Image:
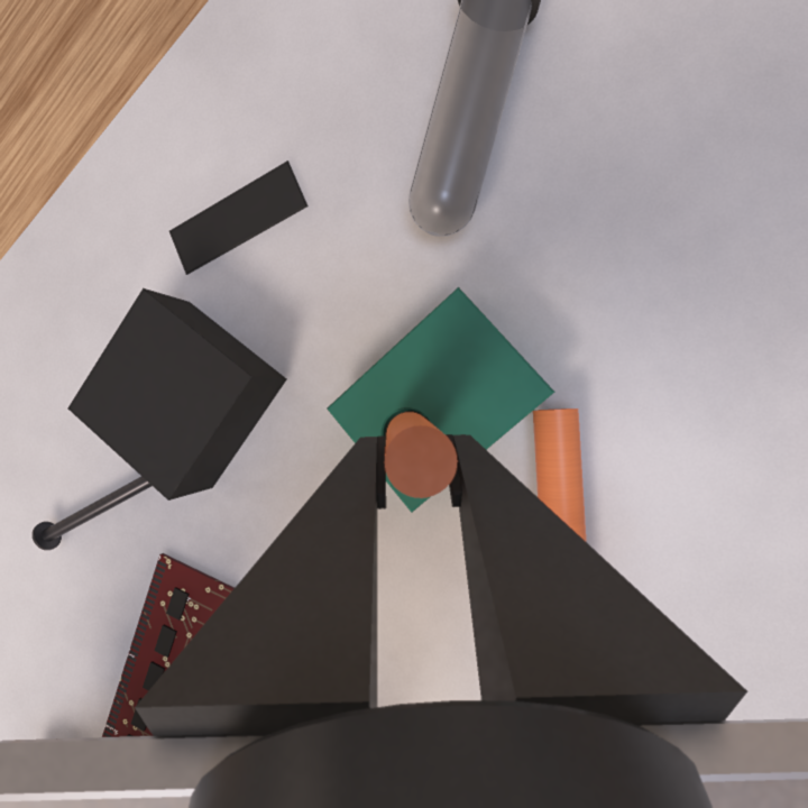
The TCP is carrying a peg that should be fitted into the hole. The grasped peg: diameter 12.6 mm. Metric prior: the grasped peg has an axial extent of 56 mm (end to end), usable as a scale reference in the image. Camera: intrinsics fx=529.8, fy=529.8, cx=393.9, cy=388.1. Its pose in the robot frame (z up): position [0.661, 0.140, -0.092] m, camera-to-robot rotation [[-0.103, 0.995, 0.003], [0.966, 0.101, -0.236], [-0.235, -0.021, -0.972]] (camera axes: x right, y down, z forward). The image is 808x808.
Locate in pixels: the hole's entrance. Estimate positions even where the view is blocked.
(406, 434)
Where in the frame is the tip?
(409, 434)
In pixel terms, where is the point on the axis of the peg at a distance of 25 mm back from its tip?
(413, 443)
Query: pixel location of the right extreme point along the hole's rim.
(431, 434)
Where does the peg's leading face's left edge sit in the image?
(386, 434)
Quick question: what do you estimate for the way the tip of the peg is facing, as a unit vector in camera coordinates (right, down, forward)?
[-0.01, 0.00, 1.00]
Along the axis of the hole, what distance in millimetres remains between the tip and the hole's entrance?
Unclear when looking along the axis: about 0 to 15 mm. A look from the side would help.
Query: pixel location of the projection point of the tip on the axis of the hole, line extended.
(404, 434)
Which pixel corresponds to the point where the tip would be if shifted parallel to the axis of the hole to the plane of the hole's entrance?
(411, 434)
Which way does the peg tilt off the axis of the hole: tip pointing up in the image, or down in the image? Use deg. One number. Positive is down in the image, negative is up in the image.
-1
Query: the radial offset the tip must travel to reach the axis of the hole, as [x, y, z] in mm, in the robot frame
[0.2, -1.2, 0.0]
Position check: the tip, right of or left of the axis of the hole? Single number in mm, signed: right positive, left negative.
1
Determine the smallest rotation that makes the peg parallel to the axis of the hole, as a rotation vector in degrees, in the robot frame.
[14, 0, 0]
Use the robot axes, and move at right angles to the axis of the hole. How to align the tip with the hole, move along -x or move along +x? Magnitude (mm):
0 mm
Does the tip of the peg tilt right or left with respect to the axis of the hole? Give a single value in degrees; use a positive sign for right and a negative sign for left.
-14
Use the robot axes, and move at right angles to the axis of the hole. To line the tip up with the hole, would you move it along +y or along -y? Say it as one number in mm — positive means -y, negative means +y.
1
